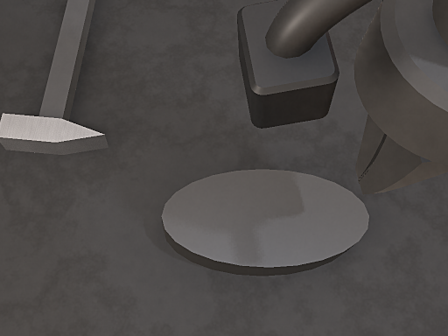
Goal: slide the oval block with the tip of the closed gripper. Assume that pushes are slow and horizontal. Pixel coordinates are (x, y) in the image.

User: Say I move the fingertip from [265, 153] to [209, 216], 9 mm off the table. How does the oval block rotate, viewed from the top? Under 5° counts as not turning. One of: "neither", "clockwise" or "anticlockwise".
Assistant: anticlockwise
